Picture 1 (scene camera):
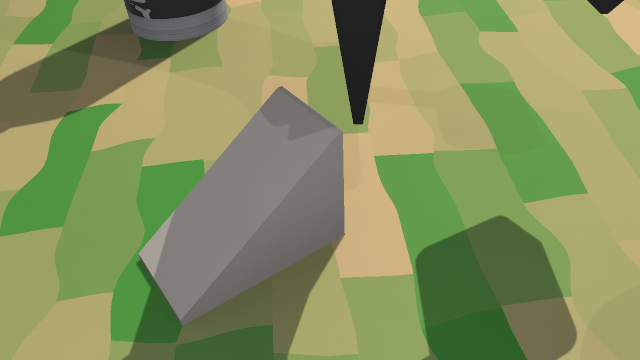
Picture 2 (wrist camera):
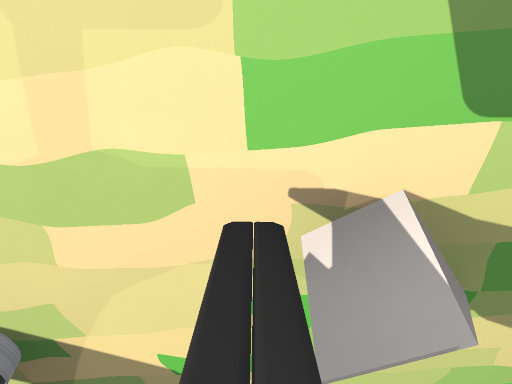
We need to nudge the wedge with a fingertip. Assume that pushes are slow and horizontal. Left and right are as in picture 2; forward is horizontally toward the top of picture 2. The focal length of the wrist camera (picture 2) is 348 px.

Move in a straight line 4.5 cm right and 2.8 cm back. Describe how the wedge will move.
It slides, and turns clockwise by about 20° (seen from above).

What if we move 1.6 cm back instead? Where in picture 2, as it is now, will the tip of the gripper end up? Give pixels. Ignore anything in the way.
[253, 264]

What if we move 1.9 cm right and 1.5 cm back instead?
[319, 263]

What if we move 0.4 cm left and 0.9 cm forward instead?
[236, 199]
